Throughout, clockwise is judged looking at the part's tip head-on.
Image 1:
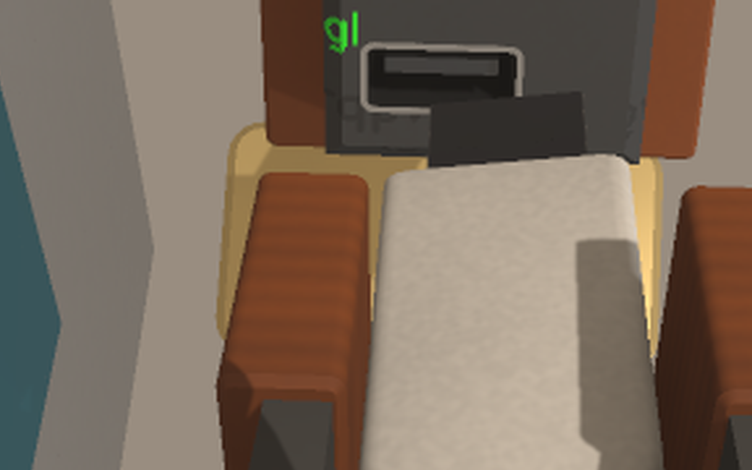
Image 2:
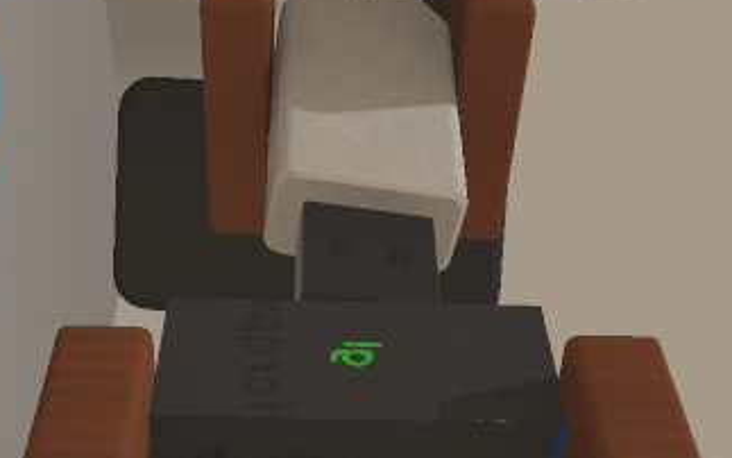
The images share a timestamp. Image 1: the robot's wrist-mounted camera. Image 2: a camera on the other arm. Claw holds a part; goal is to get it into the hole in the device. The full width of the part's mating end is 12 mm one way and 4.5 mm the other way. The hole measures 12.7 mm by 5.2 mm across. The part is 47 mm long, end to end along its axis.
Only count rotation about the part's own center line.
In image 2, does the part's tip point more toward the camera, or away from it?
Toward
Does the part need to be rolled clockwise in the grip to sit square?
No
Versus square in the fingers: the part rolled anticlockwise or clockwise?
Clockwise
